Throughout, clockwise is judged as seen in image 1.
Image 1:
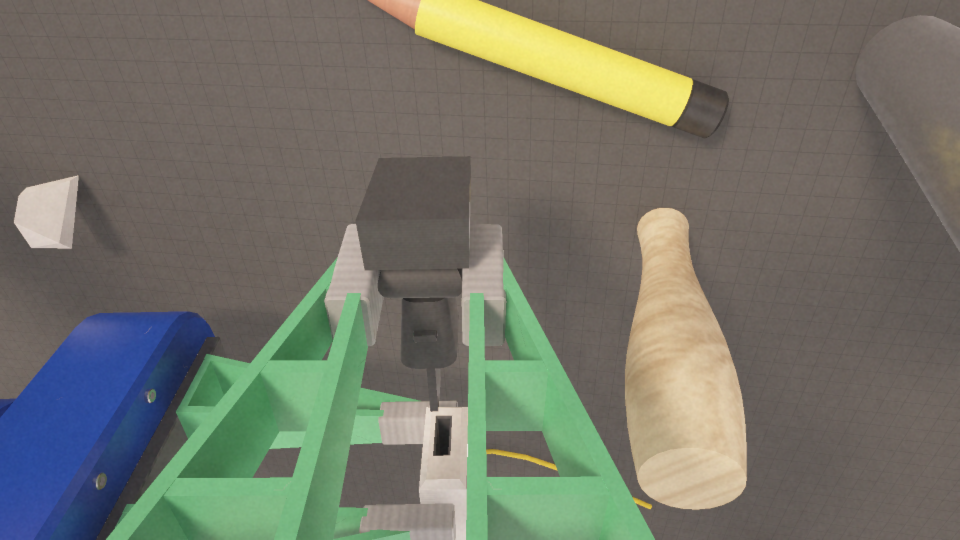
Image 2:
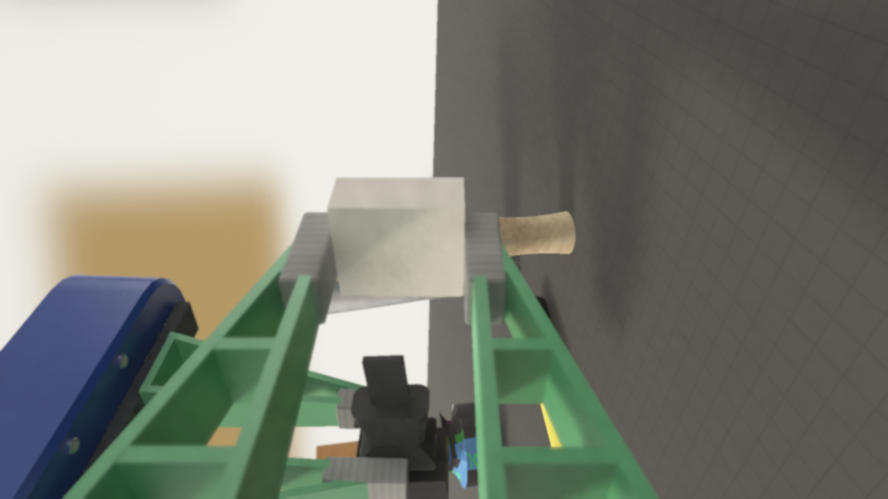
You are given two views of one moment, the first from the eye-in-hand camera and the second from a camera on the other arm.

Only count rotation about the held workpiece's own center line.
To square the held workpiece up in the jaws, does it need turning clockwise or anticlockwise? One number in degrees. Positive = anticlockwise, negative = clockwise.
+0.1

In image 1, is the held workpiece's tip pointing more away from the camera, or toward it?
Away
